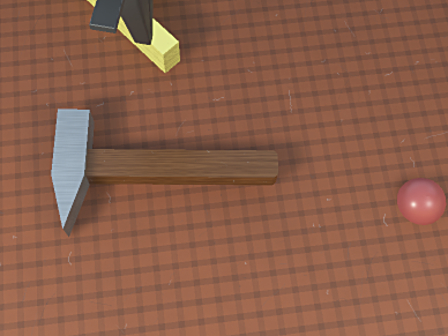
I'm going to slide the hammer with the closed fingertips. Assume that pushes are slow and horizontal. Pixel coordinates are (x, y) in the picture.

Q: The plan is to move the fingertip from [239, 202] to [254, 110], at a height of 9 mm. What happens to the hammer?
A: It slides, and turns counterclockwise by about 25° (seen from above).
